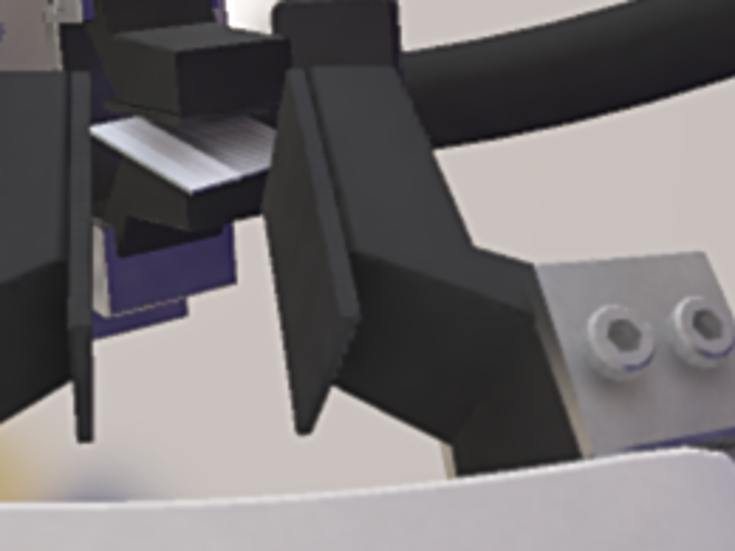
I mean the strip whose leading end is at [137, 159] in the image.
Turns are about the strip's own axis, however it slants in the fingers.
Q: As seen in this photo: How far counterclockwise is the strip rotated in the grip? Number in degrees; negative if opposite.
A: -18
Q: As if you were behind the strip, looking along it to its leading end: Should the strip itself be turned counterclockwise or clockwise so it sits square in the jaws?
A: clockwise
